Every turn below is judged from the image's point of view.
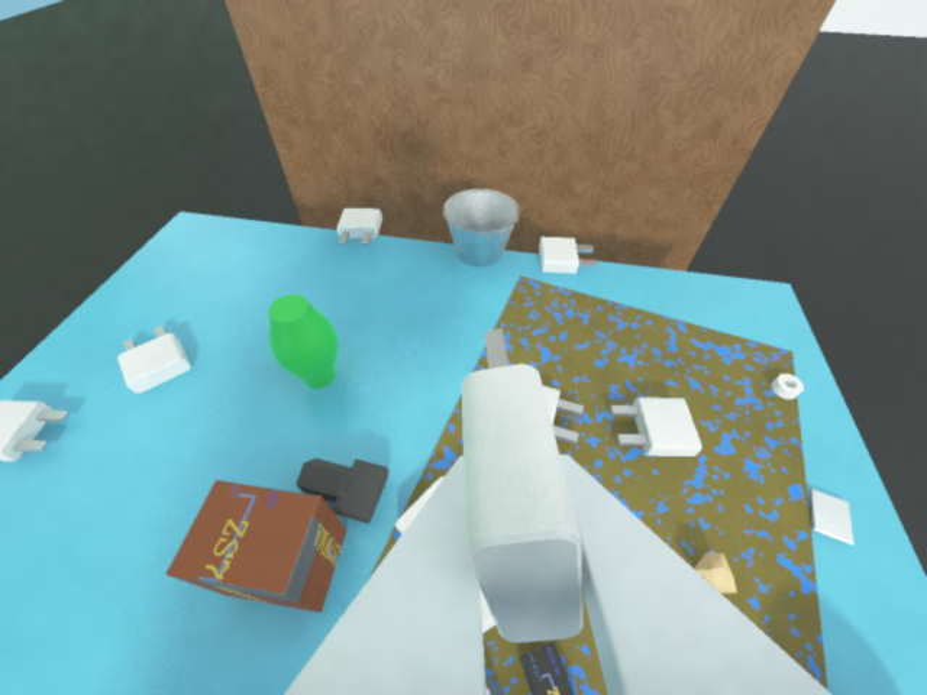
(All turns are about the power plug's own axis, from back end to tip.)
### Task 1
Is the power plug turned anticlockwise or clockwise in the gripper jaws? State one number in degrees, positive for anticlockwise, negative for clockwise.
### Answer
12
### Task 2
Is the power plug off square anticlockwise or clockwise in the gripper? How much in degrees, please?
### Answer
Anticlockwise, 12°
